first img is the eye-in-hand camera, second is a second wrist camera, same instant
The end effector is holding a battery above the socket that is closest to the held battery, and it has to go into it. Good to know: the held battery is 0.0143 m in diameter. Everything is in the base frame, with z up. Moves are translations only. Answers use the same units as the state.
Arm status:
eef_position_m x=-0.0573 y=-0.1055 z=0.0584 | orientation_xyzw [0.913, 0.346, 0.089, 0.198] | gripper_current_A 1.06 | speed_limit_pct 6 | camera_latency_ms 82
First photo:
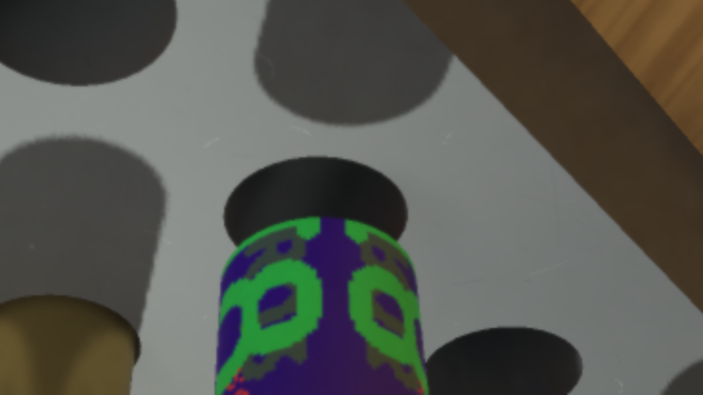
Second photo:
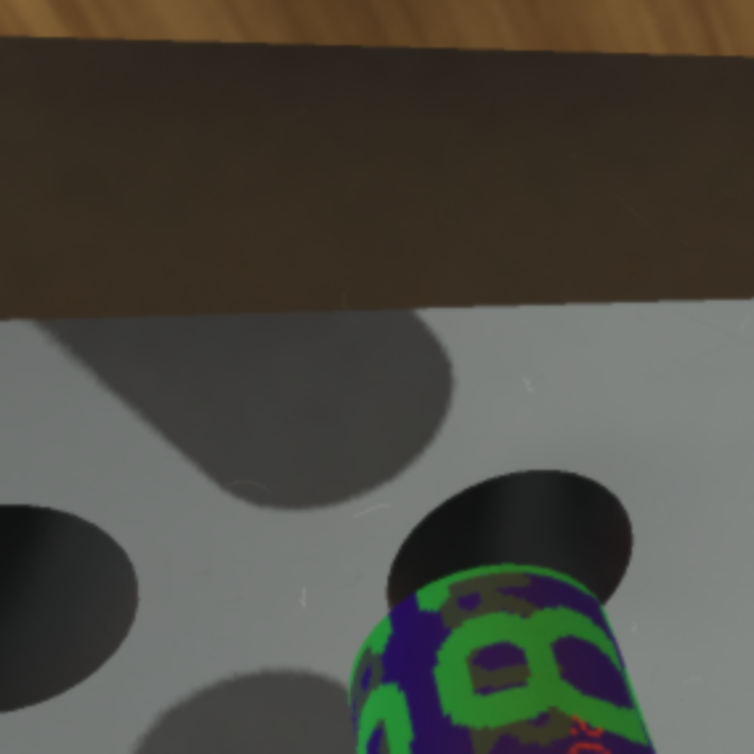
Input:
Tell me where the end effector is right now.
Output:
x=-0.0573 y=-0.1055 z=0.0584
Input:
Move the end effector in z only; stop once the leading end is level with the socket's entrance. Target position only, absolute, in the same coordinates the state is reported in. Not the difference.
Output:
x=-0.0573 y=-0.1055 z=0.0477
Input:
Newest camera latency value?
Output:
82 ms
